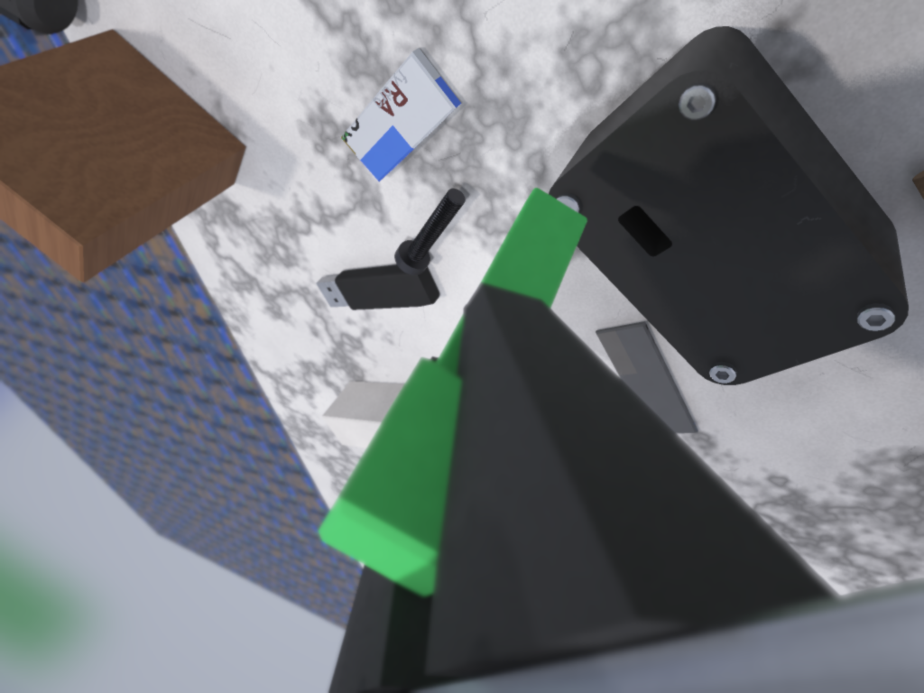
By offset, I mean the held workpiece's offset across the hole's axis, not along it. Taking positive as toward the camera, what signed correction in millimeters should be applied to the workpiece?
-6.9 mm
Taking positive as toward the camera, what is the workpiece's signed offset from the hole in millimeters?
+6.9 mm
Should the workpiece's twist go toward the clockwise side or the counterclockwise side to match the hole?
clockwise
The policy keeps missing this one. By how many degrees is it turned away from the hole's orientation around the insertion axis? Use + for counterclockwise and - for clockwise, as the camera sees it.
14°
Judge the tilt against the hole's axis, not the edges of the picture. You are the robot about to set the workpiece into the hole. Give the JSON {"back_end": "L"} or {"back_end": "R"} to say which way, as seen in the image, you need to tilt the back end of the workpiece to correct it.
{"back_end": "L"}
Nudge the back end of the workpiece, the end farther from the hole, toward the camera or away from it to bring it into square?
Toward the camera
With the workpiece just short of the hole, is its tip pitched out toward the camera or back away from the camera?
Out toward the camera
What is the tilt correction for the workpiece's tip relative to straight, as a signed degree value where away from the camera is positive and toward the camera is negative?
+4°
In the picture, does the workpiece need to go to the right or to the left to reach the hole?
It needs to go to the right.
